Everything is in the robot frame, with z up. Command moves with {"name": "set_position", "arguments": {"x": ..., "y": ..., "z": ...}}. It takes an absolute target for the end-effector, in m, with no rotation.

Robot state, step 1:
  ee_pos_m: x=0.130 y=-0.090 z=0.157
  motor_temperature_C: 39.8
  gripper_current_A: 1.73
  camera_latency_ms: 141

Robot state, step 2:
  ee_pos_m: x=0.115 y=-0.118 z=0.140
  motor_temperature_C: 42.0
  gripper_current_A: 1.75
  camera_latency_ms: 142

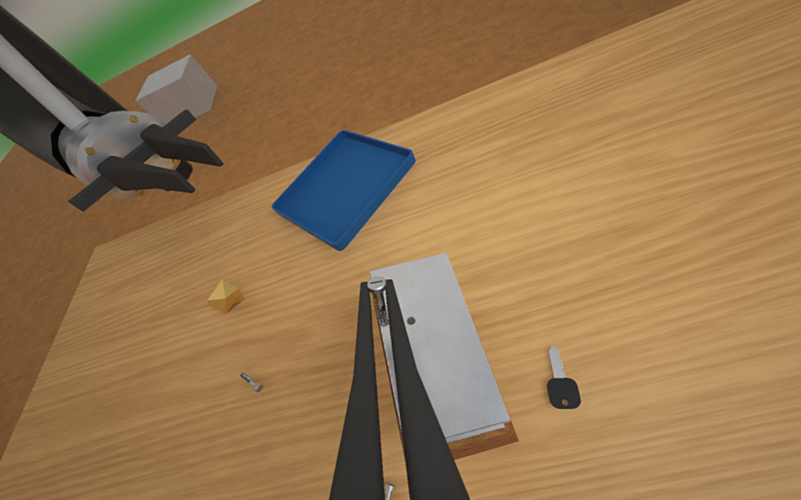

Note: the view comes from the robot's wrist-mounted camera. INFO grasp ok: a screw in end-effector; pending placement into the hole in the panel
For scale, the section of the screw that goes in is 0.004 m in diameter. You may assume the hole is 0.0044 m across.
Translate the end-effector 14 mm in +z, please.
{"name": "set_position", "arguments": {"x": 0.115, "y": -0.118, "z": 0.154}}
